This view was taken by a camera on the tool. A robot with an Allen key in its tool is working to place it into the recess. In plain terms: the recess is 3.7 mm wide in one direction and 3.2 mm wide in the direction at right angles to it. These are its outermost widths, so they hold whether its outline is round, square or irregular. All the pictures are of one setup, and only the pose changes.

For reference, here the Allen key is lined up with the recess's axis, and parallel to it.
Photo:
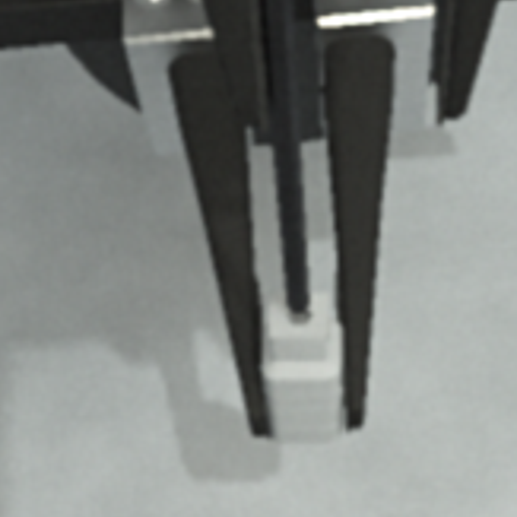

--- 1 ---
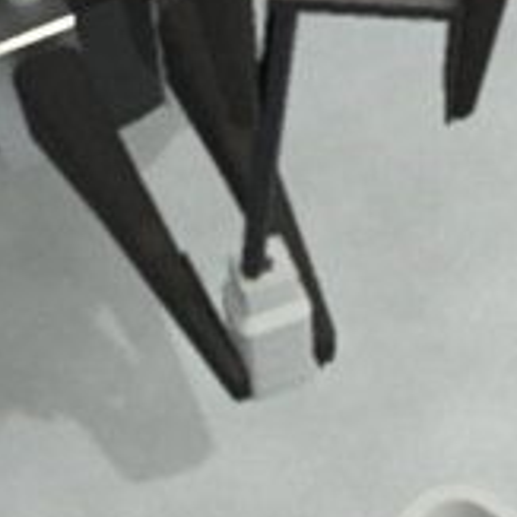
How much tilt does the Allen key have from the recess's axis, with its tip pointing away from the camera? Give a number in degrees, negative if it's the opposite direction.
9
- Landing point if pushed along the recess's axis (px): (251, 274)

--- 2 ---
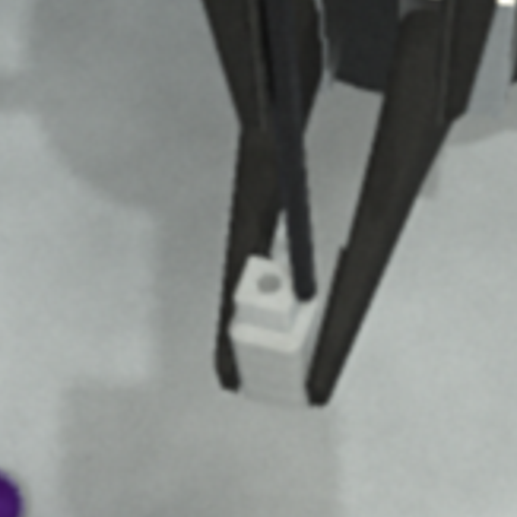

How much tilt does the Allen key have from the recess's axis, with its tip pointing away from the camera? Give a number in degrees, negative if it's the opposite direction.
0
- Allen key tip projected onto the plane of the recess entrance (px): (306, 303)

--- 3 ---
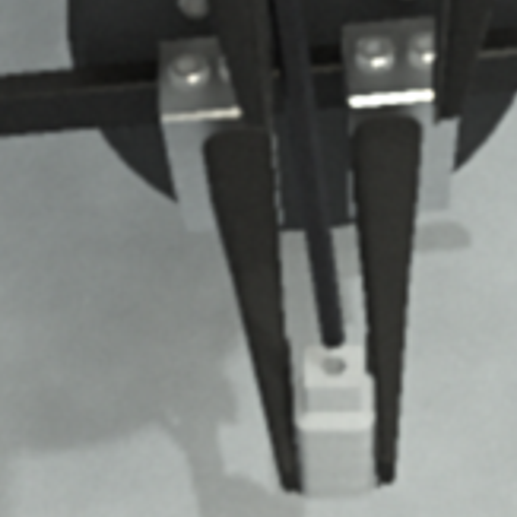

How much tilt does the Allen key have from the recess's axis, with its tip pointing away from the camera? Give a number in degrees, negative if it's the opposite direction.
-7
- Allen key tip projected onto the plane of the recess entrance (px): (334, 374)

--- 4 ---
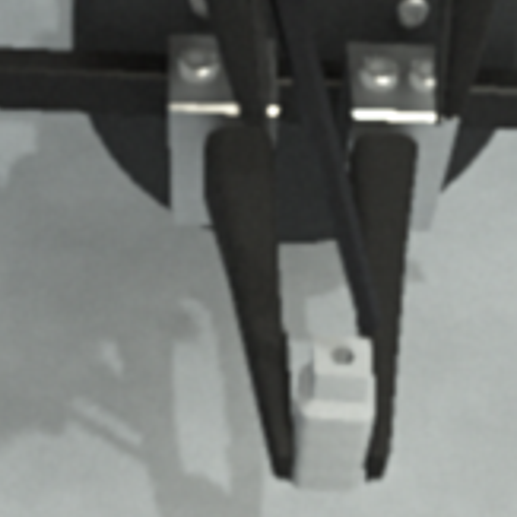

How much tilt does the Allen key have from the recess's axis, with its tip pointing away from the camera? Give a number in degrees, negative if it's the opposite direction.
4
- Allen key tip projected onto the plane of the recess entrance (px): (362, 370)

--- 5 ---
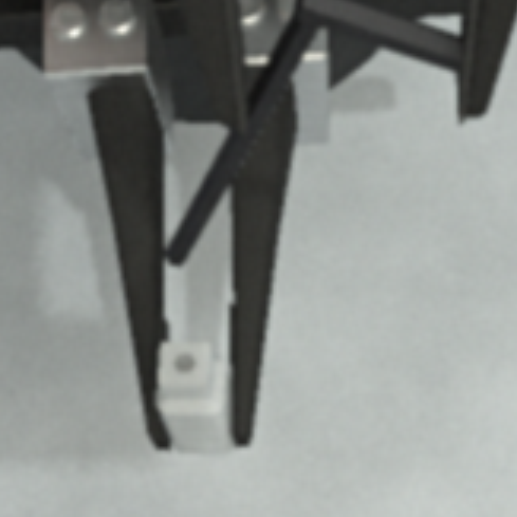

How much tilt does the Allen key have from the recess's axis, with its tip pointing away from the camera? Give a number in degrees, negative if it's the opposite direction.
10
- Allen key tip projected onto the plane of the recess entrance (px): (204, 357)

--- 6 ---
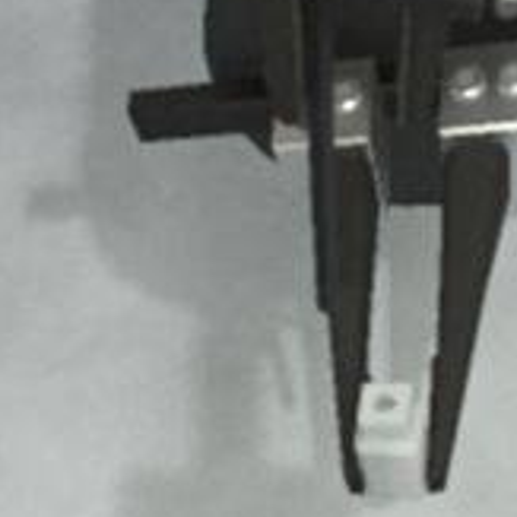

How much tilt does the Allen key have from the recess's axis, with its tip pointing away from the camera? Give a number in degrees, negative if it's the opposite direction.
0
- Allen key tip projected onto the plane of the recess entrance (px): (359, 429)

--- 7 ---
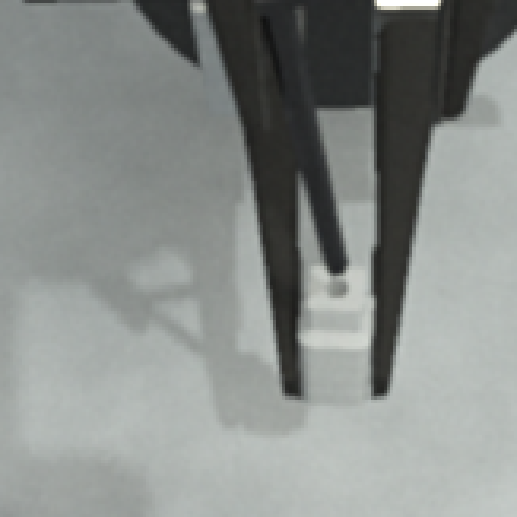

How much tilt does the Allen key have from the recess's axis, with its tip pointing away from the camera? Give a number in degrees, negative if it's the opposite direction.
8
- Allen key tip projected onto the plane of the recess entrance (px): (336, 318)
